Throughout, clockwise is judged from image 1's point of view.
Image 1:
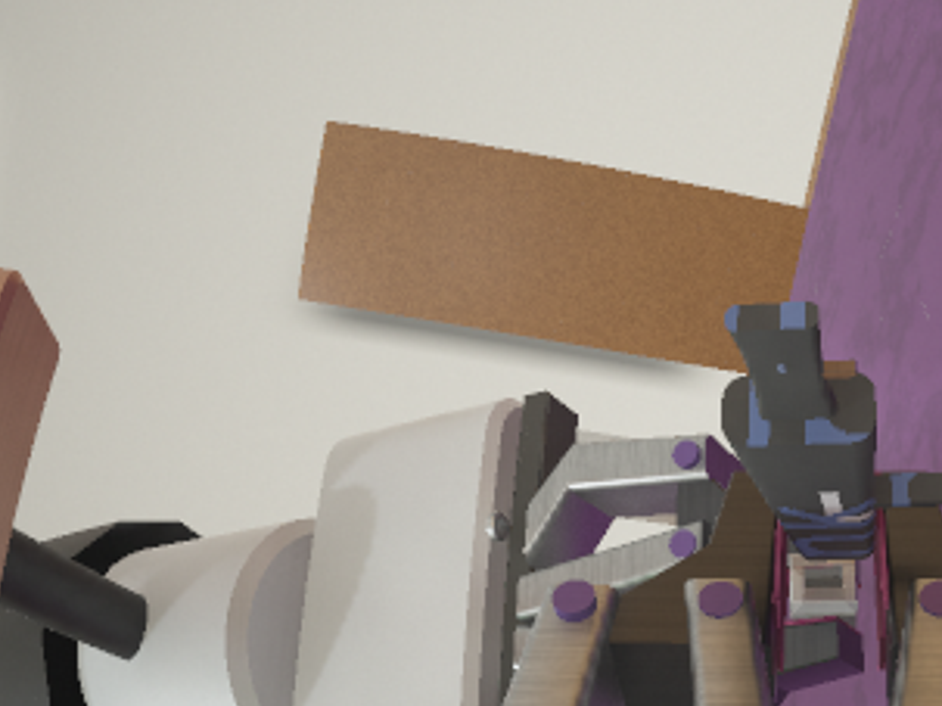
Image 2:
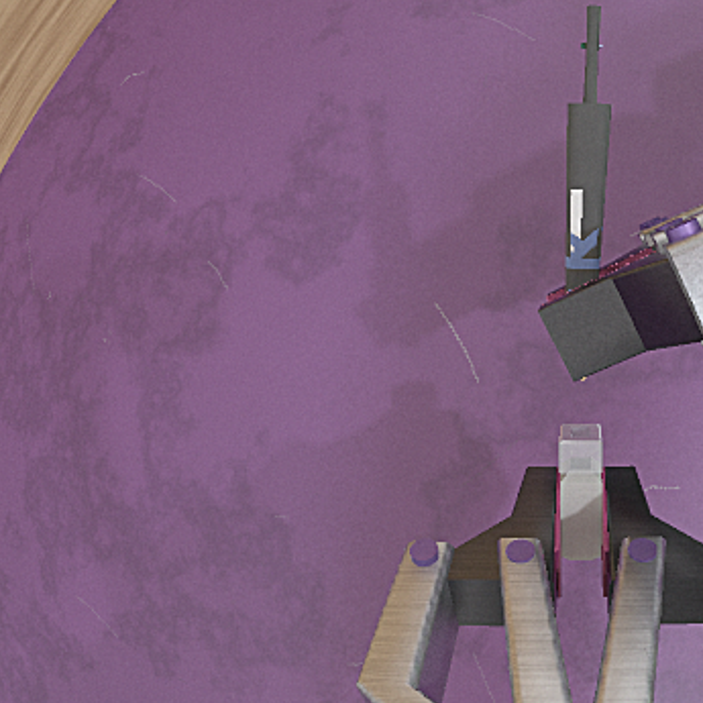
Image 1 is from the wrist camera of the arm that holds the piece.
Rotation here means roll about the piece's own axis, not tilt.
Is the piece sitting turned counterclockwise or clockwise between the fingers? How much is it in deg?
Counterclockwise, 0.1°
